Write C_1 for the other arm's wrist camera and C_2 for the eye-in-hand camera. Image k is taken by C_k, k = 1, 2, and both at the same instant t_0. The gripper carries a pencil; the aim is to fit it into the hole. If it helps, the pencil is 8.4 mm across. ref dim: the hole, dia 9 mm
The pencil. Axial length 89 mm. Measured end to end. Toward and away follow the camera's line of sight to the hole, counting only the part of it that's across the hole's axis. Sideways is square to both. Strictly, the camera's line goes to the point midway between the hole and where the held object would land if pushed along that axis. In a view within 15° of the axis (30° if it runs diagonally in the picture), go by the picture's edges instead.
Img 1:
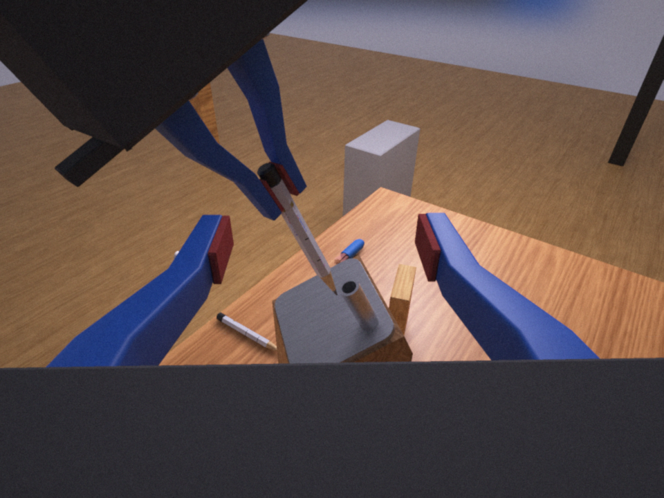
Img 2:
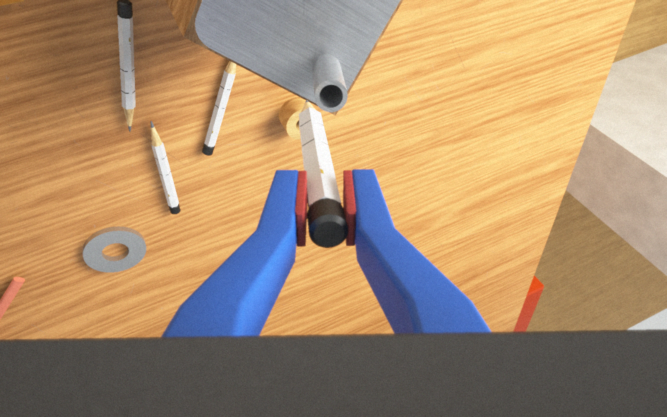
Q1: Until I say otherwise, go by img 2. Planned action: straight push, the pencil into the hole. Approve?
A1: No. Tilt the pencil's back end 2.5° to the left, pivoting on its leading end. Move the pencil 9 mm to the right. Then slide it straight in.

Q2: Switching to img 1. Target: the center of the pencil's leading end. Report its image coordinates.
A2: (336, 294)

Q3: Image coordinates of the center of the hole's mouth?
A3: (348, 287)

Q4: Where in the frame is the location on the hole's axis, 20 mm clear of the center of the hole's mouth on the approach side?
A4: (336, 265)

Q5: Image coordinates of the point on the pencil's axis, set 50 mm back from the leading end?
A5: (300, 231)

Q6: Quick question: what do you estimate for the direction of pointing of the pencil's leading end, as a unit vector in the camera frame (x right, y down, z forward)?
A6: [0.37, 0.70, 0.61]

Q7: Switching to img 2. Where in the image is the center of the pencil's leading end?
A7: (306, 101)

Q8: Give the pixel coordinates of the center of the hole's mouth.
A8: (331, 96)

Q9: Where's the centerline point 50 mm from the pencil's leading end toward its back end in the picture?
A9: (316, 156)

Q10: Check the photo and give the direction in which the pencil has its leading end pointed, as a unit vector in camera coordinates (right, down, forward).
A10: [-0.10, -0.50, 0.86]

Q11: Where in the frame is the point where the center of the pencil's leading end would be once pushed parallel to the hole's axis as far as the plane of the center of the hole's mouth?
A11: (306, 97)

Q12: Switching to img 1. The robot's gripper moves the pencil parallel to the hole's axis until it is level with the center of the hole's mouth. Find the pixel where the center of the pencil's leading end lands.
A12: (339, 299)
